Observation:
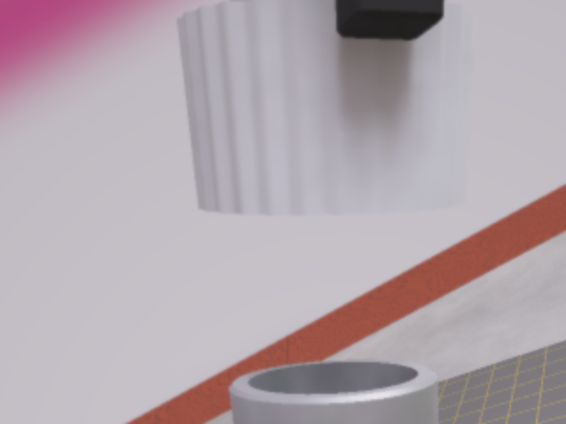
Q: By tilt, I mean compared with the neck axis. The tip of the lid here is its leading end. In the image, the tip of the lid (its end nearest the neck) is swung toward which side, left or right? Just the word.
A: left
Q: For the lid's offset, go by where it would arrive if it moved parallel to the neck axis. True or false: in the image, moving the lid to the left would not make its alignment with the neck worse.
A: True
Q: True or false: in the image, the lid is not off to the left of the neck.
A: True
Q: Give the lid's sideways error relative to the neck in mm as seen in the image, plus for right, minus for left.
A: +1.3 mm
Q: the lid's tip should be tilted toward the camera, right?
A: yes
